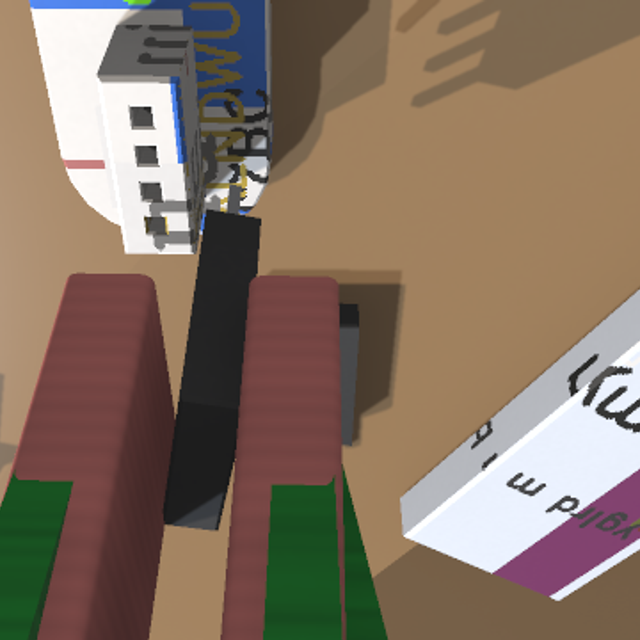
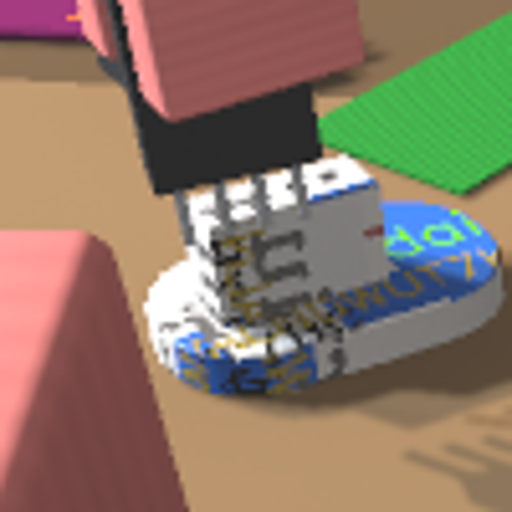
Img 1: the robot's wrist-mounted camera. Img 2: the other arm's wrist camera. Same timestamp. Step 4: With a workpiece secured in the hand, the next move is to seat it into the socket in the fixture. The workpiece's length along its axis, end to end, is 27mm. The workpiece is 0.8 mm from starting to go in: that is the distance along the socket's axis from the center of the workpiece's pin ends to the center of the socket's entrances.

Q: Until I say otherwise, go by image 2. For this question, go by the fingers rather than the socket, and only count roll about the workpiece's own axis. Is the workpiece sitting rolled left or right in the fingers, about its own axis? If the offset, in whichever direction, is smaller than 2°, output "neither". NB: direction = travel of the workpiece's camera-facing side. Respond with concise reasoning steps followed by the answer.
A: Across its tip, its midline runs from (184, 243) to (310, 215)
Square in the fingers, that would run from (188, 249) to (306, 209)
So it's rolled about 11° left
Final answer: Left
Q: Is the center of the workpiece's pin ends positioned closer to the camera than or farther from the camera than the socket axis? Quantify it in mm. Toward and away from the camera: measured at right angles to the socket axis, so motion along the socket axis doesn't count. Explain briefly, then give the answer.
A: Image 2: tip at (248, 229), socket at (280, 190)
Image 1: tip at (226, 238), socket at (149, 174)
Let g be the gap along the axis, d the offset away from image 2's camera, and s the offset to the right in image 2
s ≈ -3.4 mm
In image 2 it looks -3.2 mm out along the axis: 0.88 g + 0.48 d = -3.2
In image 1 it looks 8.1 mm across the axis (right is positive): -1.0 d + 0.02 s = 8.1
Solving: g = 0.8 mm, d = -8.2 mm
Final answer: 8.2 mm closer
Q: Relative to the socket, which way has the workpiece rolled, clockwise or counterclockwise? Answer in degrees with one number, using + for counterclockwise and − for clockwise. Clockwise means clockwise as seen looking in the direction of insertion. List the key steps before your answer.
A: Across its tip, its midline runs from (184, 243) to (310, 215)
Matched to the socket, that would run from (188, 249) to (306, 209)
So it's rolled about 11° clockwise
Final answer: -11
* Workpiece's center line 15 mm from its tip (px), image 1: (213, 352)
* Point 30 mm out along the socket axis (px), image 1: (87, 419)
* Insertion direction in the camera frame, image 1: [0.02, -0.72, 0.69]
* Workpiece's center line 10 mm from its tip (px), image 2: (227, 130)
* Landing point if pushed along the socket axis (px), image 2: (249, 237)
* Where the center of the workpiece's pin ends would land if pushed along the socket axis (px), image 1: (227, 233)
